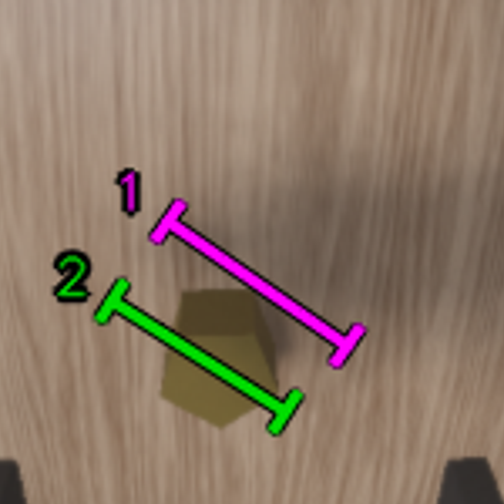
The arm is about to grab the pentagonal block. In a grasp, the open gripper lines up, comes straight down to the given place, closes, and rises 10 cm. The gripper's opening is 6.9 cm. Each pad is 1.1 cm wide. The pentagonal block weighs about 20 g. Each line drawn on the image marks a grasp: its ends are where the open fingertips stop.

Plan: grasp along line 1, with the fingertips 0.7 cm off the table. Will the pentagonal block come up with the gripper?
No
